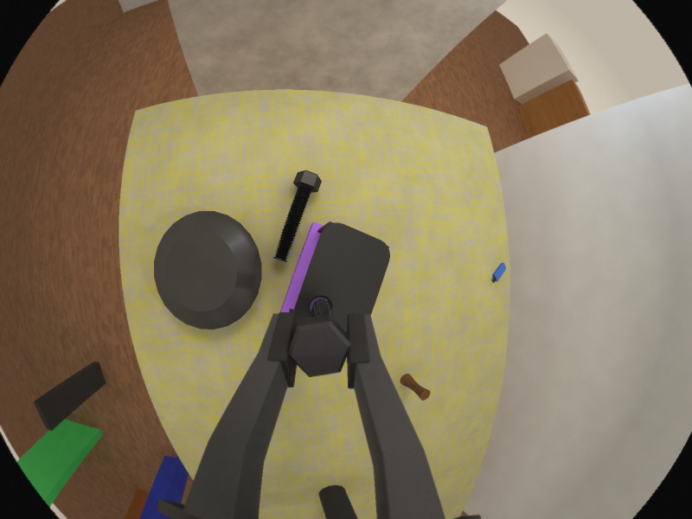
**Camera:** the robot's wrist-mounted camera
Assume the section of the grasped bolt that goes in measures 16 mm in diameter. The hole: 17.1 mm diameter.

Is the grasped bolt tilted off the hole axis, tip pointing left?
no
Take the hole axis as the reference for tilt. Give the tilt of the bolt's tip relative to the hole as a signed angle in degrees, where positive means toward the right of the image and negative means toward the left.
+12°
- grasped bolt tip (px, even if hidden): (321, 307)
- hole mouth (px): (320, 307)
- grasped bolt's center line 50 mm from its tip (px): (320, 323)
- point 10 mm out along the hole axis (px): (322, 310)
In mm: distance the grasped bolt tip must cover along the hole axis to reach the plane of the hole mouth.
Can't tell exactly at this size: probably 0 to 20 mm. A closer look would help.
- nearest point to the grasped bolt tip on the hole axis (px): (320, 308)
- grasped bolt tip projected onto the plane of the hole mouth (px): (321, 307)
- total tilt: 12°
